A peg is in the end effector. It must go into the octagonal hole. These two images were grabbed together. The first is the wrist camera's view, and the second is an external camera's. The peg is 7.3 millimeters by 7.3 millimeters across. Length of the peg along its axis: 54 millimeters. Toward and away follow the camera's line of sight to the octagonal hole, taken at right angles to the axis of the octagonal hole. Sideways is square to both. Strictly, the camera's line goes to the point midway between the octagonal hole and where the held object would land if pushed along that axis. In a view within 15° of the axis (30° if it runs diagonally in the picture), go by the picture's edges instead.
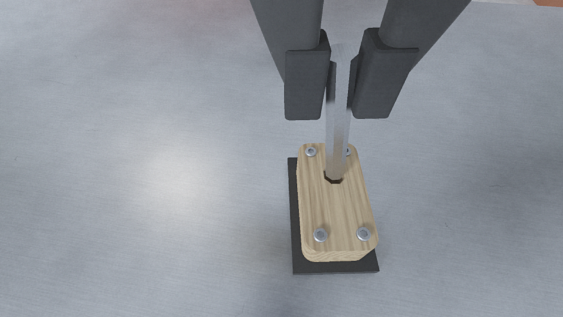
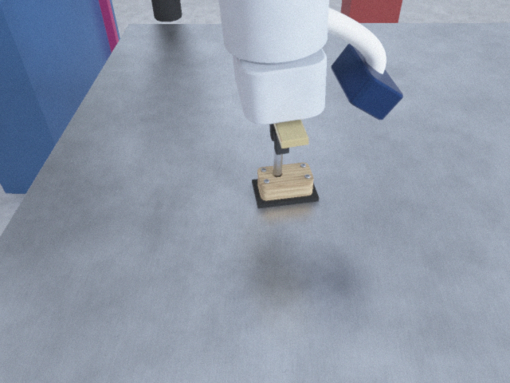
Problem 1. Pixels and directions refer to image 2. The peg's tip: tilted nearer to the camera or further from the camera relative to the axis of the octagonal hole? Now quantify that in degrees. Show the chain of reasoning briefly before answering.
If it were straight, the peg would be seen about 50° from end-on
It's seen about 41° from end-on
Its upper end leans 50 - 41 = 9° nearer to the camera, so its tip points further from the camera
=> 9° further
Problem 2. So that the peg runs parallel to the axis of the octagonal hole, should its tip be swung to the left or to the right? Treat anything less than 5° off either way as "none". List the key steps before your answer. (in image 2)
Tip at [277, 172]
20 mm back along its center line: [278, 157]
If it were straight, that would be at [277, 154]
The difference has a component of 0.5 px to the right
At about 1.16 px/mm, that's 0.5 / 1.16 = 0.4 mm
Its upper end leans asin(0.4 / 20) = 1° that way, so its tip points to the left
=> none
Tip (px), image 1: [334, 171]
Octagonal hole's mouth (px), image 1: [334, 174]
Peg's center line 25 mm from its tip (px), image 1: [336, 132]
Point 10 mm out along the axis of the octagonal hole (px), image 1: [339, 161]
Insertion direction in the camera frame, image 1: [0.00, 0.56, 0.83]
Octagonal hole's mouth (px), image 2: [277, 173]
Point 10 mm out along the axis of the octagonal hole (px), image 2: [277, 165]
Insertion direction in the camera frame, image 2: [0.02, 0.74, 0.68]
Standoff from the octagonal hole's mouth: 2.0 mm
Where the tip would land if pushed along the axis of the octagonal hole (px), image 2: [277, 174]
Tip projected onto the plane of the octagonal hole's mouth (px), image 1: [333, 174]
